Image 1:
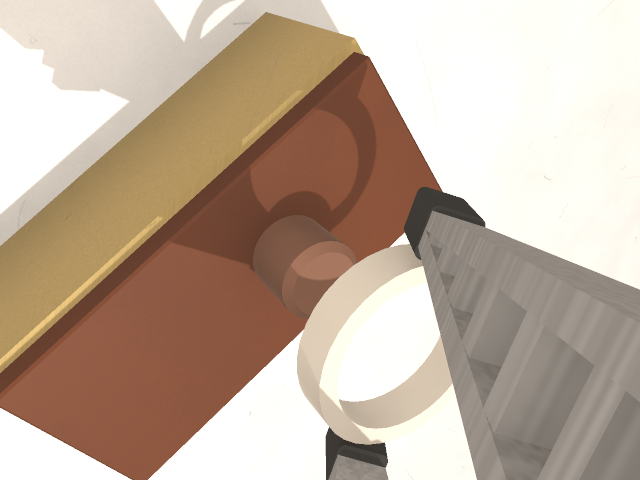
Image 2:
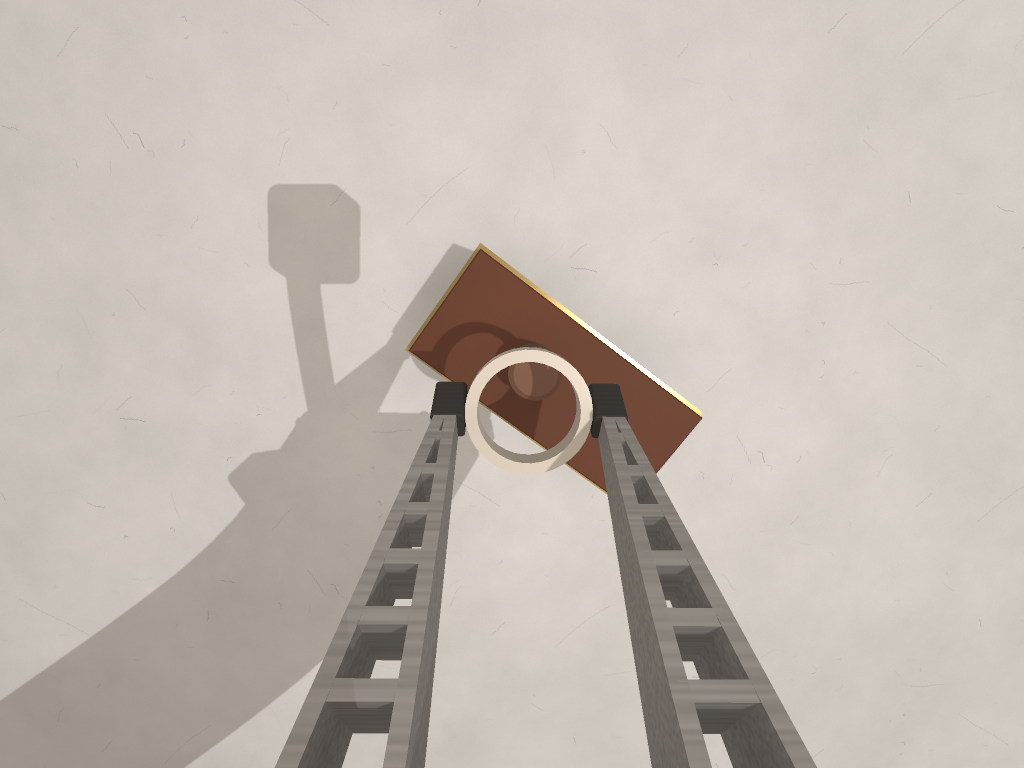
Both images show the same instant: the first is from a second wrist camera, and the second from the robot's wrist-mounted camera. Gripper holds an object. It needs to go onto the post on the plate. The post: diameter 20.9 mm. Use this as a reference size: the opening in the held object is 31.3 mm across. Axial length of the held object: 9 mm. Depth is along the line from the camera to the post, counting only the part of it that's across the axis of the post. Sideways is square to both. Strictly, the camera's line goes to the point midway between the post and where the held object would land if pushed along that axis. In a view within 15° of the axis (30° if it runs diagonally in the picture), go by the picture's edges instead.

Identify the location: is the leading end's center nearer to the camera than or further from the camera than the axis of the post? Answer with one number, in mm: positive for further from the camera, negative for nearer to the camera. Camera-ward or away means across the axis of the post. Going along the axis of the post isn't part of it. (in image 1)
-7.3
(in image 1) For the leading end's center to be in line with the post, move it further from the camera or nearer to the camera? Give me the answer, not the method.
further
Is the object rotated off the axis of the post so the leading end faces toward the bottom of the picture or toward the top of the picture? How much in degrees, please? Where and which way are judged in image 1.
0°
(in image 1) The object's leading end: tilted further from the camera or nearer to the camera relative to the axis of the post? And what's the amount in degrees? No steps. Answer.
0°
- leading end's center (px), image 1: (383, 333)
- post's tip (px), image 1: (325, 284)
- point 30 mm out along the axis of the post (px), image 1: (400, 353)
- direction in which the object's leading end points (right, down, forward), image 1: [-0.50, -0.41, 0.77]
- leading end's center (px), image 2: (527, 407)
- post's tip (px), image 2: (535, 374)
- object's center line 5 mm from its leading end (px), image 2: (528, 410)
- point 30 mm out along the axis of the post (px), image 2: (541, 389)
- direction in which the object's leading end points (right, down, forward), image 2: [-0.01, -0.17, 0.99]
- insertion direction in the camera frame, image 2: [-0.01, -0.17, 0.99]
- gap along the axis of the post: 29.7 mm
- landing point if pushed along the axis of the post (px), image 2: (524, 390)
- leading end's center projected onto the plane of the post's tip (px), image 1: (309, 266)
